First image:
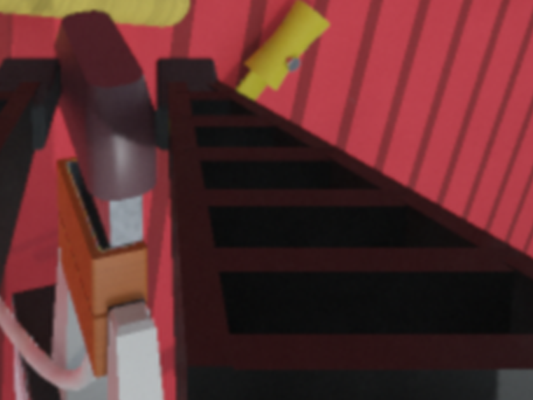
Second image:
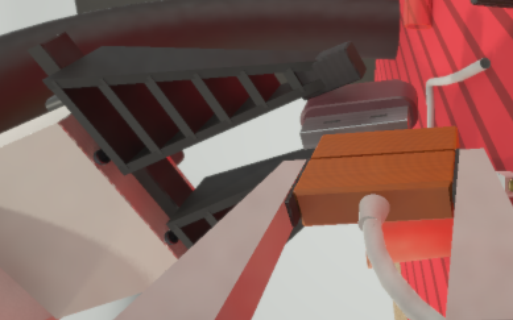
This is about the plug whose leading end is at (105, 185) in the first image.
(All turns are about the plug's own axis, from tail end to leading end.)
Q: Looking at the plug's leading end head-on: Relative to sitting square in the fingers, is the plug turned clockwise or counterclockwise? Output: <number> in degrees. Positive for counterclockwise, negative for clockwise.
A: -18
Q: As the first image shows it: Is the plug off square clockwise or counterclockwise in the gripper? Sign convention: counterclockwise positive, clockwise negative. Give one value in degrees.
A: 18
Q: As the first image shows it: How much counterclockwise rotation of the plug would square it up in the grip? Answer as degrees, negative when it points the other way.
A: -18
